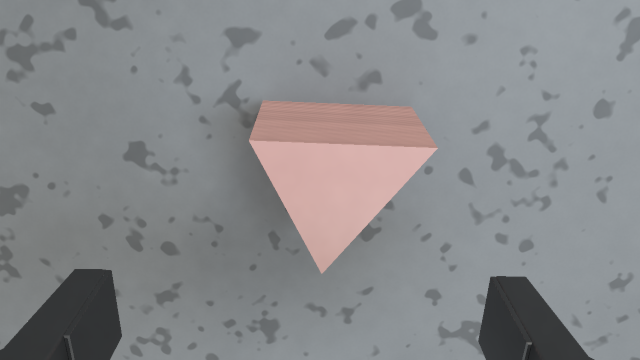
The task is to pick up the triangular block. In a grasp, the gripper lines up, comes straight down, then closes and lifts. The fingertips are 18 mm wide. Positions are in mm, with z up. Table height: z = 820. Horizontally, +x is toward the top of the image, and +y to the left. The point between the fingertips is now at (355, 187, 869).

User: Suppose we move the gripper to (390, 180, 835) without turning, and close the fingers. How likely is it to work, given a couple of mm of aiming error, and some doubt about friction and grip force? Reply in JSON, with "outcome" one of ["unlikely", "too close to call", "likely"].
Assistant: {"outcome": "likely"}

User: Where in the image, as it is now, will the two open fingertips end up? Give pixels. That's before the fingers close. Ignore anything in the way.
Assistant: (166, 113) and (486, 120)

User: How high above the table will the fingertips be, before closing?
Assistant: 15 mm

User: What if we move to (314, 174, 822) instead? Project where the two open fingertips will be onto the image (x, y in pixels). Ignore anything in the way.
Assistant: (223, 317) and (466, 320)
